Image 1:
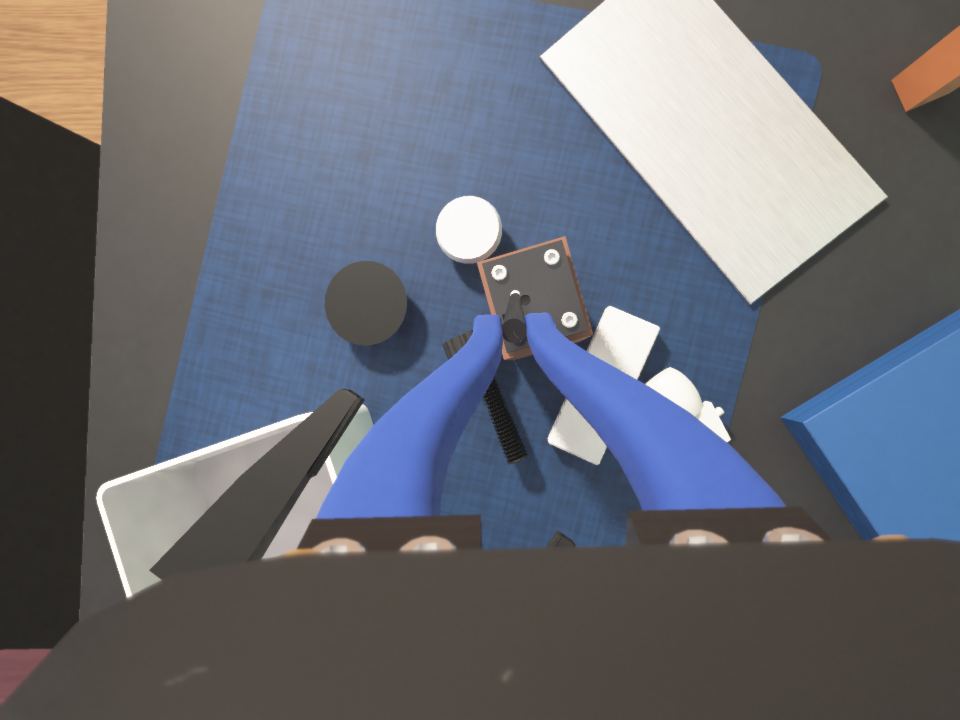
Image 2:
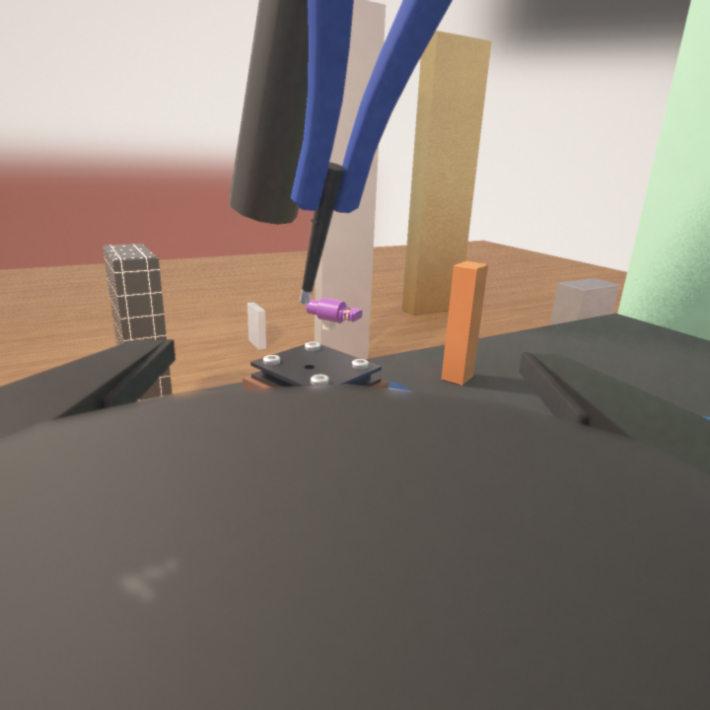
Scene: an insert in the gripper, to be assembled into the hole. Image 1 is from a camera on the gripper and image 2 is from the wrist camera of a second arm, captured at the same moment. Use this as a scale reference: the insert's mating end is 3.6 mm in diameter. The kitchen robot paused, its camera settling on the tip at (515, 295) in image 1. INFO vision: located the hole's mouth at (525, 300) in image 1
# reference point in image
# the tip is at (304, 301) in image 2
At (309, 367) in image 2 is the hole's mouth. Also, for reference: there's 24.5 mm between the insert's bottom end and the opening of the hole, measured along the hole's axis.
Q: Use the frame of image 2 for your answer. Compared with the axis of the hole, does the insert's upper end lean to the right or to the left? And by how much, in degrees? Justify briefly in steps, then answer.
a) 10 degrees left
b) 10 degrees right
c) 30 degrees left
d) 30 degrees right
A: Tip at (304, 301)
30 mm back along its center line: (322, 217)
If it were straight, that would be at (304, 208)
The difference has a component of 17.5 px to the right
At about 3.27 px/mm, that's 17.5 / 3.27 = 5.4 mm
Its upper end leans asin(5.4 / 30) = 10° that way, so its tip points to the left
Answer: b

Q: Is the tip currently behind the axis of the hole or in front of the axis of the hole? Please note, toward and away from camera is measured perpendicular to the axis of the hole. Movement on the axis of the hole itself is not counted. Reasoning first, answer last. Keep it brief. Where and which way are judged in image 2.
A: Tip at (304, 301), hole at (309, 367)
Gap along the axis ≈ 24.5 mm
Pushed straight in, it lands at (304, 369)
Its miss has a component of 2.2 px toward the viewer
Scale that way ≈ 1.11 px/mm
Offset = 2.2 / 1.11 = 2.0 mm
Answer: In front

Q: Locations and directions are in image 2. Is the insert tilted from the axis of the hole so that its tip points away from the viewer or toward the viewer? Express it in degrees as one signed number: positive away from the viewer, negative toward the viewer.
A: 15
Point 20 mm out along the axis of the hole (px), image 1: (523, 294)
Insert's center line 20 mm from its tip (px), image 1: (514, 308)
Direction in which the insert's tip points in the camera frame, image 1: [0.07, -0.31, 0.95]
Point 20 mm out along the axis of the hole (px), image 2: (309, 313)
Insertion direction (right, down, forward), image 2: [-0.04, 0.93, 0.37]
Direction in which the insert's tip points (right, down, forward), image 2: [-0.24, 0.79, 0.57]
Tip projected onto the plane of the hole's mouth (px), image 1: (518, 302)

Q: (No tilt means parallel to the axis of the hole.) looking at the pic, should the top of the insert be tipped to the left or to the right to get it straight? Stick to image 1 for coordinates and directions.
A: left
